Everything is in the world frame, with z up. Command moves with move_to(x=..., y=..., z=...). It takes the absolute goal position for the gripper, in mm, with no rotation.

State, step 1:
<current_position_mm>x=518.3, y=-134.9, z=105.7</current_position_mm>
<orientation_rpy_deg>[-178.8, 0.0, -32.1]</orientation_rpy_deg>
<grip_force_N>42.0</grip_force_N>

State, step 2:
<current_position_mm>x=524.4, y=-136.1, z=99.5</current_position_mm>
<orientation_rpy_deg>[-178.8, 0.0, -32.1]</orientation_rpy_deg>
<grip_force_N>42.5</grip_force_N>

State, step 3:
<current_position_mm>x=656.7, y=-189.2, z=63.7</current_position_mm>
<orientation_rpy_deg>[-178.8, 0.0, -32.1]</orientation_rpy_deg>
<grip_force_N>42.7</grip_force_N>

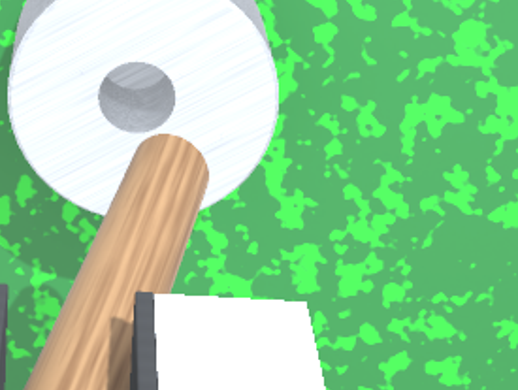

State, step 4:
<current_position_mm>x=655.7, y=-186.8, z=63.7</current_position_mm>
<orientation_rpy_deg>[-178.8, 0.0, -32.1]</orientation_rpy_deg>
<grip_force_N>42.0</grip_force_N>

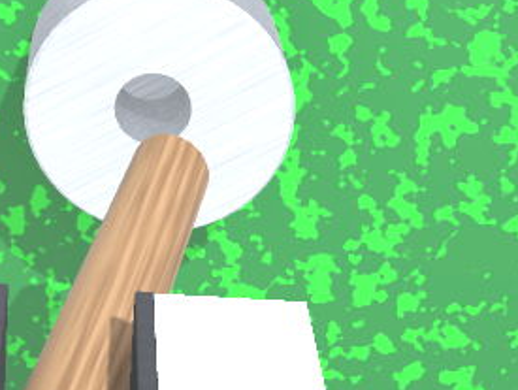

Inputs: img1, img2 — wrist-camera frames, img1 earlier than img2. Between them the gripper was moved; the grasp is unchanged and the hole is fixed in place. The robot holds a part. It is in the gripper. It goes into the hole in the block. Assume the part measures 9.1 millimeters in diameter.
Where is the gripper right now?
x=655.7, y=-186.8, z=63.7
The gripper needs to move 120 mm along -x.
move_to(x=535.7, y=-186.8, z=63.7)
